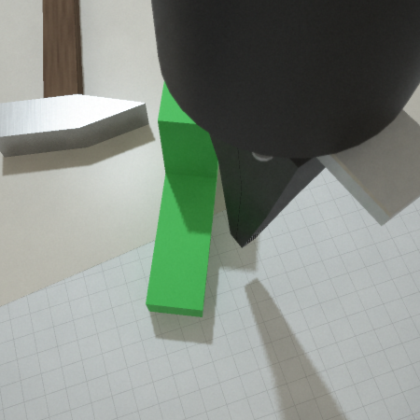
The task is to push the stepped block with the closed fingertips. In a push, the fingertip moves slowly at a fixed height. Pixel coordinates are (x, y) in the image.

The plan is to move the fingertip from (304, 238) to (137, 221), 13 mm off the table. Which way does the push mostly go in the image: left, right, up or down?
left

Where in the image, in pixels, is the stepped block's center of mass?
(188, 187)

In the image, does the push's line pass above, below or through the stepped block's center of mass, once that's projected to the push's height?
Below it

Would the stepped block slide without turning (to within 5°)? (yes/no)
no
